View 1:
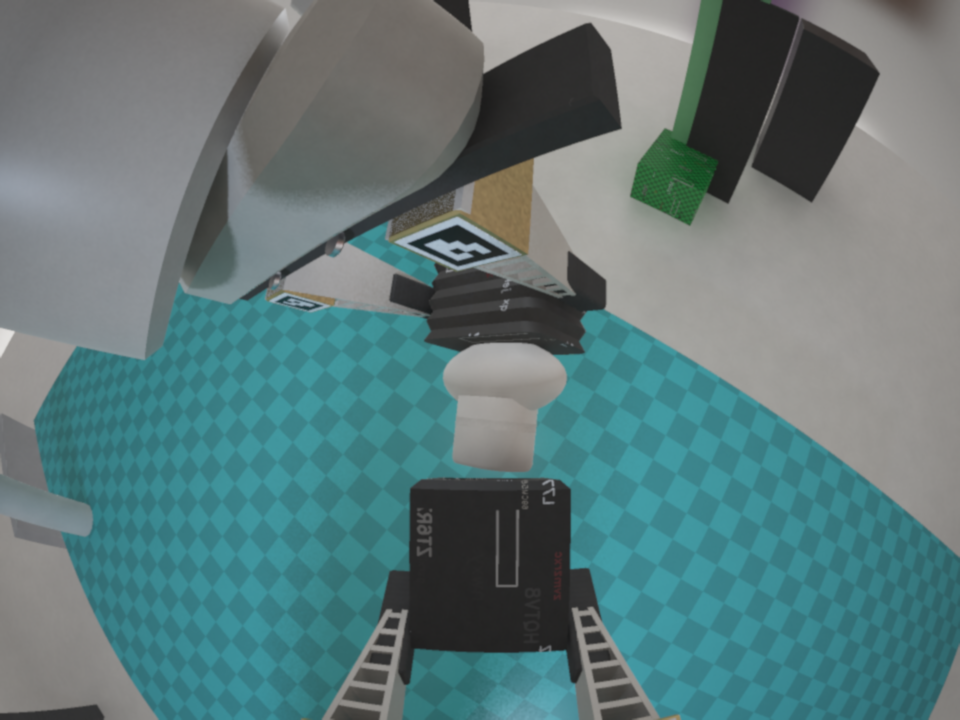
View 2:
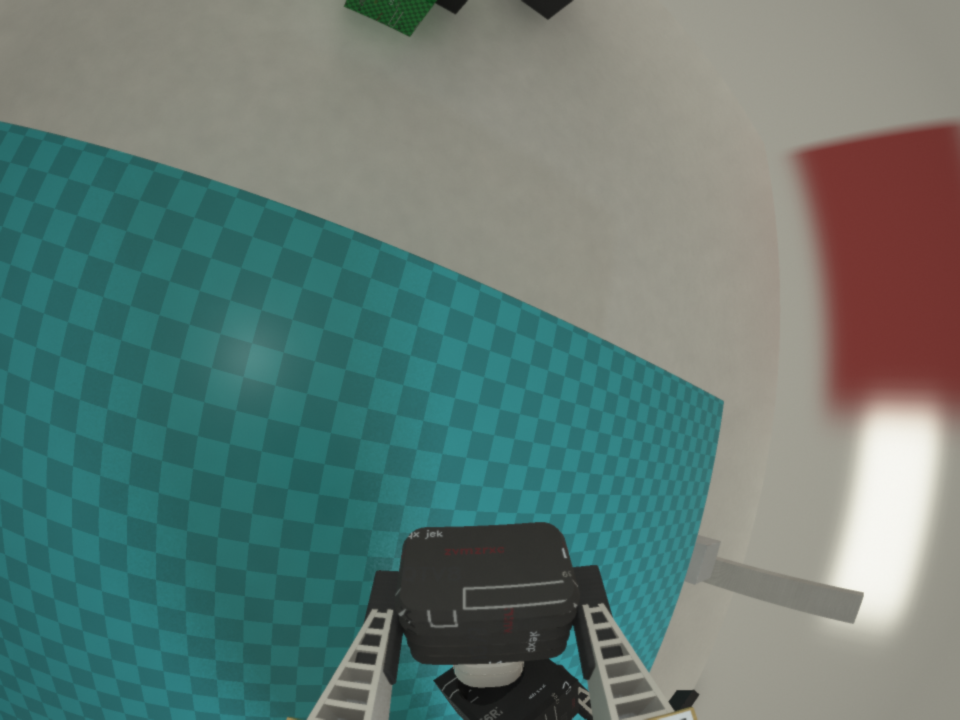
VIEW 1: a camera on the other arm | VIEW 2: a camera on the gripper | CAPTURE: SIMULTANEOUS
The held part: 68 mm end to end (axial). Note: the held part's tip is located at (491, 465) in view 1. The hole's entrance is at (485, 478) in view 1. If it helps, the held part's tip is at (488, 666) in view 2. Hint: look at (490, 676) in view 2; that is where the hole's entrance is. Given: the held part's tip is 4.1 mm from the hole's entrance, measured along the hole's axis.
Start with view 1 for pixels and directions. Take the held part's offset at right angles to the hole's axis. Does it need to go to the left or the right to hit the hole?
left
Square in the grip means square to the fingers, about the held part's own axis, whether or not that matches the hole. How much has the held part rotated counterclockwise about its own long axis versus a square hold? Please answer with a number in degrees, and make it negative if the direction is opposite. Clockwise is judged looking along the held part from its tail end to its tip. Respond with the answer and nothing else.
2
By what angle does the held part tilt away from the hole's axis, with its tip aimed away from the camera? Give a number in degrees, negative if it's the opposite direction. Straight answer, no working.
8
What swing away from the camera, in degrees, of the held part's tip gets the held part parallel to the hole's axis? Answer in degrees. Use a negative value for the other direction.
-8
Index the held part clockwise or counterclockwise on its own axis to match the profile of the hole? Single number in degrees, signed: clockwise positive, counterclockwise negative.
-37
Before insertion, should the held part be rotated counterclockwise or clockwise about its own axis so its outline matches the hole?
Counterclockwise
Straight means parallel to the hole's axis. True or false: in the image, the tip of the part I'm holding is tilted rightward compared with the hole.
False
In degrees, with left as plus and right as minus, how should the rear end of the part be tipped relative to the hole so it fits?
+5°
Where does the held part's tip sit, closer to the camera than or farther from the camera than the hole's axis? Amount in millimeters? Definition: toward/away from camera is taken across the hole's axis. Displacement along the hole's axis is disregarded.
Farther, 2.1 mm
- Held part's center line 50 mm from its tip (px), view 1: (505, 309)
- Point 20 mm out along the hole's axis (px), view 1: (485, 414)
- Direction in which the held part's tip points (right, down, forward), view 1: [-0.10, 0.98, -0.14]
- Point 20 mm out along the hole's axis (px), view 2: (480, 654)
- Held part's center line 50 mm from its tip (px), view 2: (486, 599)
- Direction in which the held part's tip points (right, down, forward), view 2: [0.03, 0.93, 0.37]
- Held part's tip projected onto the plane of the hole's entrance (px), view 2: (490, 670)
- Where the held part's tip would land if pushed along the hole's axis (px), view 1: (490, 478)
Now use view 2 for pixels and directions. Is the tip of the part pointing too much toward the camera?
No
